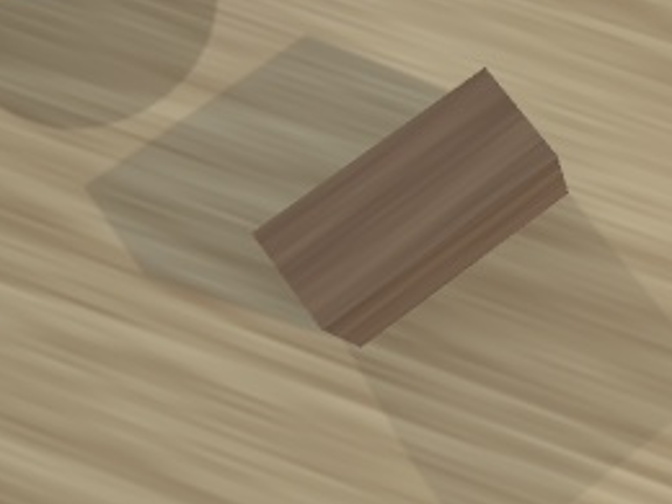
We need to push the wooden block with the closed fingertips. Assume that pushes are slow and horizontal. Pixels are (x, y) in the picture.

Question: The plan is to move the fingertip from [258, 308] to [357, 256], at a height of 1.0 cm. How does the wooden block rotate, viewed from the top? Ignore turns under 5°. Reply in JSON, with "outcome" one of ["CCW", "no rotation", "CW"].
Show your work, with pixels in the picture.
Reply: In the picture, it goes mostly right.
The center of mass is at [421, 211]. Projected to the push's height, it's at [427, 218].
The push's line passes through the center of mass.
Pushing right, through the center of mass, slides it with almost no turn.
Answer: {"outcome": "no rotation"}
